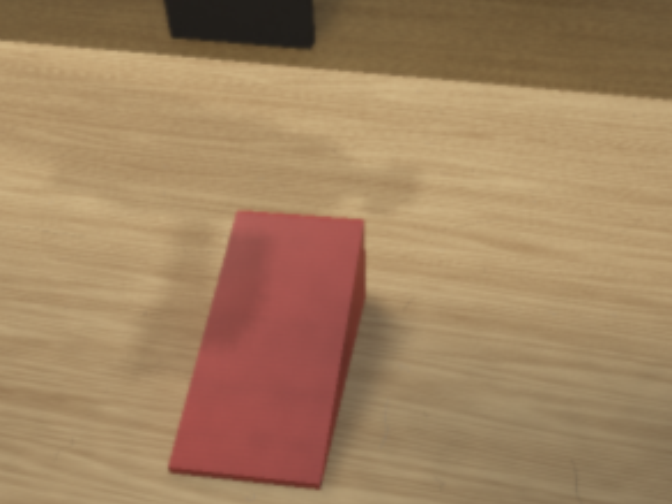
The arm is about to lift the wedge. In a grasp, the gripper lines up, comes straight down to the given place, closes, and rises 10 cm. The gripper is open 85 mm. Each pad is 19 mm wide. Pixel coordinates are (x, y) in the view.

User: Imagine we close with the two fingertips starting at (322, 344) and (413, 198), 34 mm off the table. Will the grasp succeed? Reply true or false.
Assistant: false
